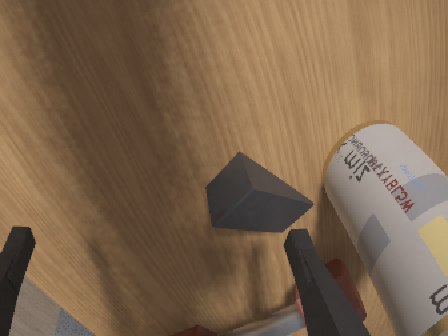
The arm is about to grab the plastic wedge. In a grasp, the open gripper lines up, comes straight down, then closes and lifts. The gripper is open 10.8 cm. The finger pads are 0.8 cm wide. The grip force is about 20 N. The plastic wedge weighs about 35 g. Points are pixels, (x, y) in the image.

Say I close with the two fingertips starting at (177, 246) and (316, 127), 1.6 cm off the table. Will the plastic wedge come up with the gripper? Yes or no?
Yes
